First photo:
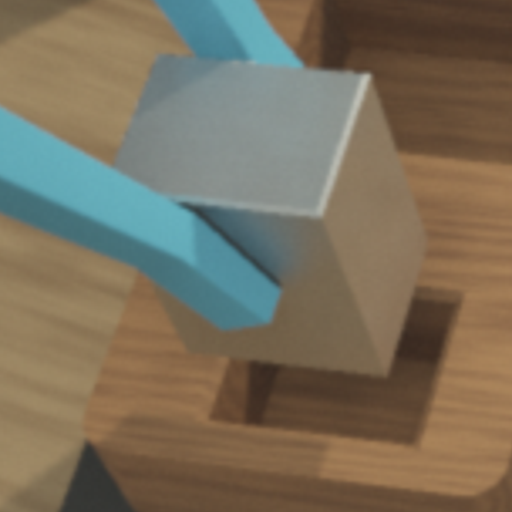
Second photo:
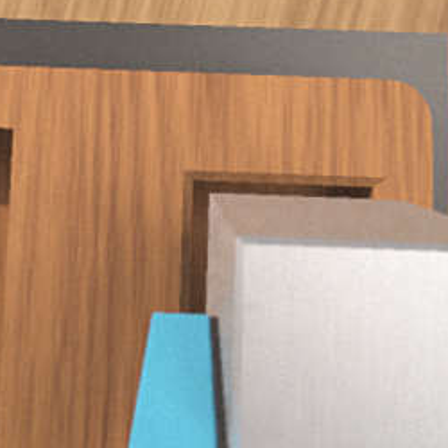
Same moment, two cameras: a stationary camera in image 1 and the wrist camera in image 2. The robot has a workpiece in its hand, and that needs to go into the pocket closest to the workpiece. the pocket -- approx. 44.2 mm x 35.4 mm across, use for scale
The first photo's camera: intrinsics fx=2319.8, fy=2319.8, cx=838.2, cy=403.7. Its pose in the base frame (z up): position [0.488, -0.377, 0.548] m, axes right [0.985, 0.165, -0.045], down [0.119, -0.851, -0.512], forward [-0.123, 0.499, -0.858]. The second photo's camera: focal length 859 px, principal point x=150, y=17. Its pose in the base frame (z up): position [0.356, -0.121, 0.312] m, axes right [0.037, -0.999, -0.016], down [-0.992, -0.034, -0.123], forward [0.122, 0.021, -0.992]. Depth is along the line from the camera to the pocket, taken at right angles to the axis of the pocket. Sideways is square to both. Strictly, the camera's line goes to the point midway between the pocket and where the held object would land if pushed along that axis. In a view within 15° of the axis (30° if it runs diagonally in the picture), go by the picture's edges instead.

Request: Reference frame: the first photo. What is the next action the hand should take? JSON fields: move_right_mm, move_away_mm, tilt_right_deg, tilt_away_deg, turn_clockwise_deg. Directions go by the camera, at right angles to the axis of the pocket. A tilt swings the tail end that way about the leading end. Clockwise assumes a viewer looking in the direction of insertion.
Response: {"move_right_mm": -0.8, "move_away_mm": 0.9, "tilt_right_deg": 0, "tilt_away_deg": 0, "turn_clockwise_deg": 0}
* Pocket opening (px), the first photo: x=331, y=356
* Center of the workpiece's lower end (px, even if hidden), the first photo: x=310, y=299
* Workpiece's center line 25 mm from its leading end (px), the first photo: x=278, y=227
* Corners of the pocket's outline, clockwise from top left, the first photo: x=254, y=274, x=454, y=297, x=411, y=441, x=204, y=415
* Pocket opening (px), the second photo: x=282, y=302
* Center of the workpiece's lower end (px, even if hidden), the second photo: x=303, y=322
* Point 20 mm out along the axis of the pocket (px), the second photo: x=299, y=326
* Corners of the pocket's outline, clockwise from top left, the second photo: x=193, y=180, x=376, y=187, x=375, y=428, x=186, y=419
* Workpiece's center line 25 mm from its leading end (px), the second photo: x=332, y=365
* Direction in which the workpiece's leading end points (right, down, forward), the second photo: [0.02, 0.12, 0.99]
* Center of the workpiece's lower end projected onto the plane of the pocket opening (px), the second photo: x=284, y=295
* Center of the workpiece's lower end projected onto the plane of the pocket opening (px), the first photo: x=336, y=358
